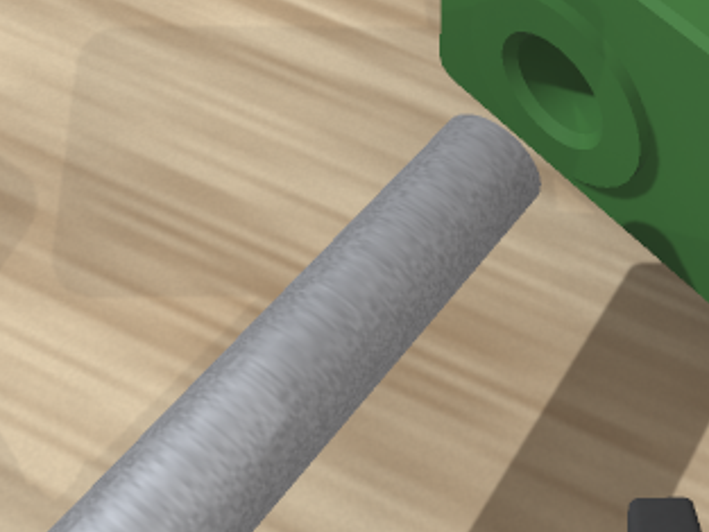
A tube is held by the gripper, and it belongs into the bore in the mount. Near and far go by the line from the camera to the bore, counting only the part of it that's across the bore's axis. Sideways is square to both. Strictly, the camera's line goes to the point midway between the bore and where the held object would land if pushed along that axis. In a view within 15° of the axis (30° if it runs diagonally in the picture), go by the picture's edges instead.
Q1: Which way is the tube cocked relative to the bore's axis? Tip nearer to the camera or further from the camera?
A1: Further
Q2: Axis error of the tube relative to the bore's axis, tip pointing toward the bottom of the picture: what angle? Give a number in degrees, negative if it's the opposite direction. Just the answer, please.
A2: -8
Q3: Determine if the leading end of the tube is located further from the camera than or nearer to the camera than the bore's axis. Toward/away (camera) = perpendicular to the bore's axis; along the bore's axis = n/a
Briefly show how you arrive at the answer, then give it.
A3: Tip at (492, 159), bore at (551, 91)
Gap along the axis ≈ 15.0 mm
Pushed straight in, it lands at (566, 101)
Its miss has a component of 5.8 px nearer to the camera
Scale that way ≈ 3.25 px/mm
Offset = 5.8 / 3.25 = 1.8 mm
So: Nearer
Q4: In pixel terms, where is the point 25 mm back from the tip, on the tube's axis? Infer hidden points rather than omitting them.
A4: (379, 284)
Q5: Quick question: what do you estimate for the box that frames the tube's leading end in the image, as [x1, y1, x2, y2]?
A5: [446, 113, 540, 203]
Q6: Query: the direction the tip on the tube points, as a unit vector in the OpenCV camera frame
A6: [0.55, -0.60, 0.57]
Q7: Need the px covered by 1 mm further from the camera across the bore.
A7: 3.2
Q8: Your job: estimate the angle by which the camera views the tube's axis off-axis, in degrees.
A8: 59
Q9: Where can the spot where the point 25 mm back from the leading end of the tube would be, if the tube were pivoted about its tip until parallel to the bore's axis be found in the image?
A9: (353, 269)
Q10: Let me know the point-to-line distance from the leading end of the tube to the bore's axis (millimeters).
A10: 3.1
